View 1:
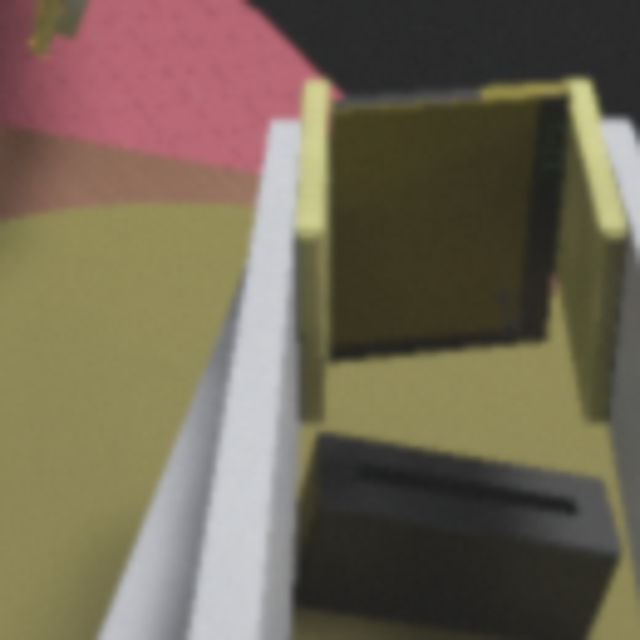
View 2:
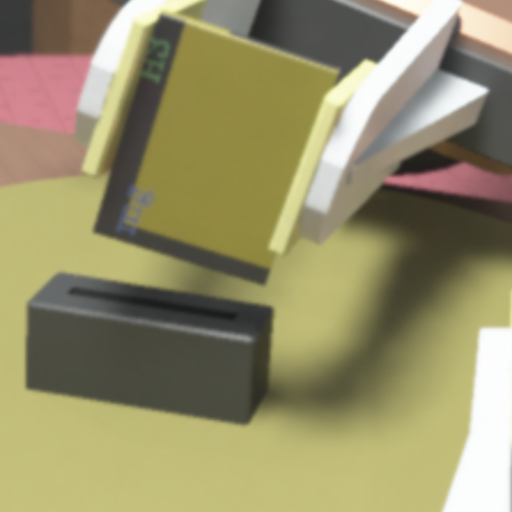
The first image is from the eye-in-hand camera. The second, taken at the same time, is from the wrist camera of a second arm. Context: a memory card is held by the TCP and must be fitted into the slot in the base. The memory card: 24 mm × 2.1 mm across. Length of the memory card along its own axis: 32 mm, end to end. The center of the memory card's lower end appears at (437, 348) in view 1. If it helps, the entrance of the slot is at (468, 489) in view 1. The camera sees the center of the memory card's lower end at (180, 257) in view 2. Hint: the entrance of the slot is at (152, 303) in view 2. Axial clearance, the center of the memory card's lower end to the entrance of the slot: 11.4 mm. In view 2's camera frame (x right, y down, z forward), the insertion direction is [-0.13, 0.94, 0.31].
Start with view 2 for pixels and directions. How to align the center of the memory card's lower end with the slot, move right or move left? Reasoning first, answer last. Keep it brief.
Leading end at (180, 257), slot at (152, 303)
Gap along the axis ≈ 11.4 mm
Pushed straight in, it lands at (176, 333)
Its miss has a component of 24.8 px right
Scale that way ≈ 7.36 px/mm
Offset = 24.8 / 7.36 = 3.4 mm
So: left
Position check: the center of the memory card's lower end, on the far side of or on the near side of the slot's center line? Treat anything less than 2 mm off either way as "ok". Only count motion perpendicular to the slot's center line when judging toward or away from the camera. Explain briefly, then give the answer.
View 2: leading end at (180, 257), slot at (152, 303)
View 1: leading end at (437, 348), slot at (468, 489)
Let g be the gap along the axis, d the offset away from view 2's camera, and s the offset to the right in view 2
s ≈ 3.4 mm
In view 2 it looks 6.2 mm out along the axis: 0.89 g + 0.46 d = 6.2
In view 1 it looks 11.8 mm out along the axis: 0.76 g - 0.51 d - 0.4 s = 11.8
Solving: g = 11.5 mm, d = -8.7 mm
So: near side
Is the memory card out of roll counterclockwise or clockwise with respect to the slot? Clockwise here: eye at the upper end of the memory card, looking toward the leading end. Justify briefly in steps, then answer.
Across its leading end, its midline runs from (93, 230) to (266, 284)
Matched to the slot, that would run from (97, 226) to (263, 288)
So it's rolled about 8° counterclockwise
So: counterclockwise
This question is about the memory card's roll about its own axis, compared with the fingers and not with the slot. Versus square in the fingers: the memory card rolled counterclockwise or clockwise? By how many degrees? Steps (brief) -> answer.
Across its leading end, its midline runs from (93, 230) to (266, 284)
Square in the fingers, that would run from (98, 225) to (263, 289)
So it's rolled about 9° counterclockwise
So: counterclockwise, 9°
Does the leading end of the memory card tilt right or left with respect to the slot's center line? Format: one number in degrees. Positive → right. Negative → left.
-13
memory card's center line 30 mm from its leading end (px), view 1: (452, 112)
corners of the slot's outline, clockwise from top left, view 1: (356, 462), (575, 499), (579, 517), (357, 480)
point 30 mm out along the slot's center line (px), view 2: (162, 105)
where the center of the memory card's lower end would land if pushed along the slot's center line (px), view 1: (410, 431)
